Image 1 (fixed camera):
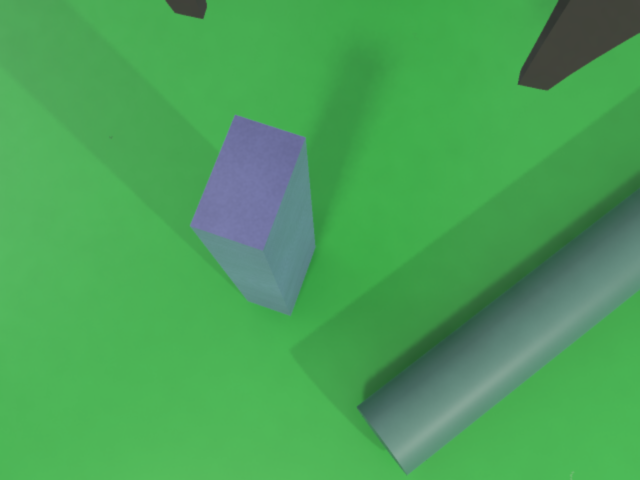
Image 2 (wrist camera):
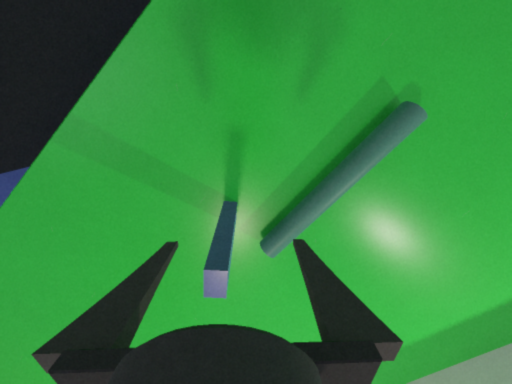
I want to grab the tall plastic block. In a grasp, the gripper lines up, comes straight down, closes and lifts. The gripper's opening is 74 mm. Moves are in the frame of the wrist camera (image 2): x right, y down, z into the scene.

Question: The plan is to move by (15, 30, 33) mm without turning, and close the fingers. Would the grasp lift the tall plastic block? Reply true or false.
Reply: false

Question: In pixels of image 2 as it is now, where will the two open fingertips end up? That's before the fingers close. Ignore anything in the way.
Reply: (213, 268) and (303, 266)

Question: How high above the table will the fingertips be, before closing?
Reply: 91 mm
